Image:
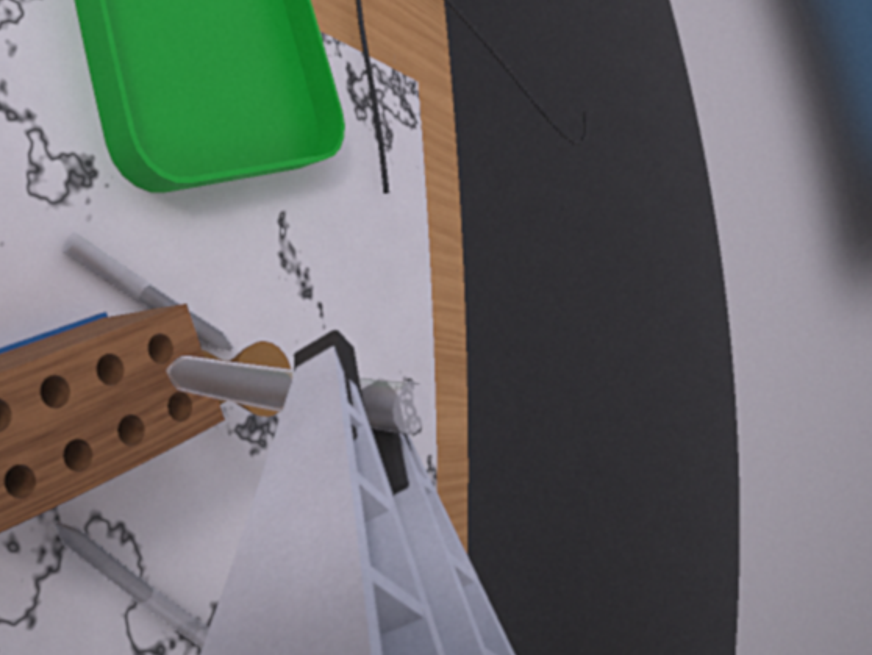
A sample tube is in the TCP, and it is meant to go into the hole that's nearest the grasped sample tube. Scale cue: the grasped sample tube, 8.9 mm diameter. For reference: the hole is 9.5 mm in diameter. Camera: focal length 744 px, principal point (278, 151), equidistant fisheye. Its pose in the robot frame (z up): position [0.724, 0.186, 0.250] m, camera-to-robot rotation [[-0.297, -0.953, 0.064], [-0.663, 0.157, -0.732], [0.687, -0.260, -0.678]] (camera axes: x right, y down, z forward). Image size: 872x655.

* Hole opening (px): (110, 369)
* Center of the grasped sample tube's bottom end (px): (170, 370)
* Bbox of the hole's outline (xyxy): [96, 353, 124, 385]
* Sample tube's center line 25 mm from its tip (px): (221, 380)
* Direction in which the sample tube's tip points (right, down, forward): [-0.59, 0.16, 0.79]
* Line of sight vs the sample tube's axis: 29°
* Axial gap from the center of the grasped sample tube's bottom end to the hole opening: 28.2 mm
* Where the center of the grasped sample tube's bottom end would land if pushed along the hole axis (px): (114, 373)

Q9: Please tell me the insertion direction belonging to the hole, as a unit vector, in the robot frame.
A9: [0.00, 0.00, -1.00]

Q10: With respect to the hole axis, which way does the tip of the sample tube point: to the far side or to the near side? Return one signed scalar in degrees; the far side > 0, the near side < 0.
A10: +8

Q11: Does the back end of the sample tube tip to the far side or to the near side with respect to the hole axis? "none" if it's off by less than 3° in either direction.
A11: Near side

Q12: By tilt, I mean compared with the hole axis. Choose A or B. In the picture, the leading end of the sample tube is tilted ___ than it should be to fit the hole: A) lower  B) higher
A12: B

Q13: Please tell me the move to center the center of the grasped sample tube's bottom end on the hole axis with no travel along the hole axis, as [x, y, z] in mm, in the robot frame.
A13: [1.6, 1.0, 0.0]

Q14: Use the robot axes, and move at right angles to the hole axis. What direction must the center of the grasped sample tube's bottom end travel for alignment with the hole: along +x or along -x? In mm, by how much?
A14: +x, 1.6 mm

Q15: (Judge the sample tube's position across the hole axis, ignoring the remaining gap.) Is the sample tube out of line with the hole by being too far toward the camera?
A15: No

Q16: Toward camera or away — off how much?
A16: 1.4 mm away from the camera.

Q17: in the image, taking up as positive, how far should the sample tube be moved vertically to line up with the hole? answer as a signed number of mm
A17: +1.2 mm

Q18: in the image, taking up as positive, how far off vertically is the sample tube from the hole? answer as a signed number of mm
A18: -1.2 mm
